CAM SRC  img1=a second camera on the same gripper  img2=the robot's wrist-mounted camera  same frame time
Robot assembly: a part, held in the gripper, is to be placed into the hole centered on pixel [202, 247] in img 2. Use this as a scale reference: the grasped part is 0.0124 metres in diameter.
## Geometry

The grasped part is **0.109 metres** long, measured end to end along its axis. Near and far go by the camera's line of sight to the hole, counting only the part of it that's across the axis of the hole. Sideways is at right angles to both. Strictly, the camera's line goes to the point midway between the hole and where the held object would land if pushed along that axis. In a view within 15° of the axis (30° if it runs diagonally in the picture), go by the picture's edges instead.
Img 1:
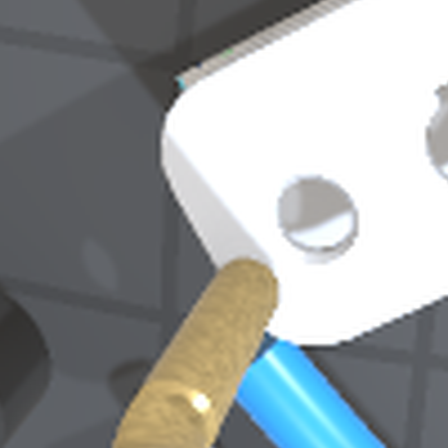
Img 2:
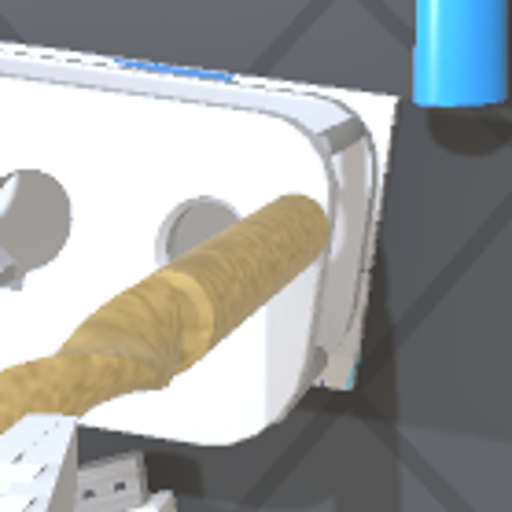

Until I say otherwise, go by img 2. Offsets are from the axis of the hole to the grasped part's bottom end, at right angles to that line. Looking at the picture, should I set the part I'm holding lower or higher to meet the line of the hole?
lower
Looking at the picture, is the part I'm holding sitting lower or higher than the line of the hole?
higher
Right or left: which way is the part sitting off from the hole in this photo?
right
